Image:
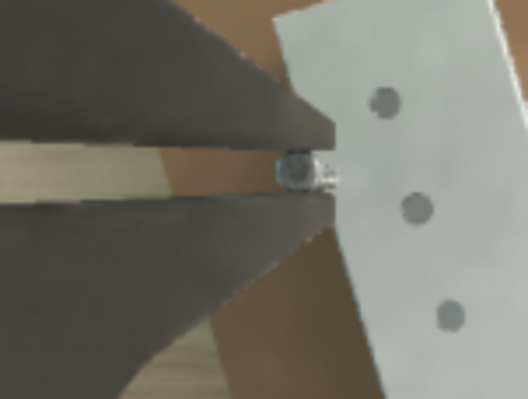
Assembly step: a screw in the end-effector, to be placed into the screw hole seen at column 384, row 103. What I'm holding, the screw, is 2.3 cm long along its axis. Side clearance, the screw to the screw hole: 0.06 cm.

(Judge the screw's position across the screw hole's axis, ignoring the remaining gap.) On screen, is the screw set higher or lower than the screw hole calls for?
lower
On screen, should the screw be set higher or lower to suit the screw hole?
higher
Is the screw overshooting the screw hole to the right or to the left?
left
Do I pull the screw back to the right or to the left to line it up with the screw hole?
right
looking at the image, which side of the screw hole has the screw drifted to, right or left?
left
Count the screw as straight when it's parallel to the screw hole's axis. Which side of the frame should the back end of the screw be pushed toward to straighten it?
Left
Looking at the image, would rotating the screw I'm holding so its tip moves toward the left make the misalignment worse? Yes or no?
Yes
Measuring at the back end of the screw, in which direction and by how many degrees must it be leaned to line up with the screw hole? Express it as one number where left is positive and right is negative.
+2.7°
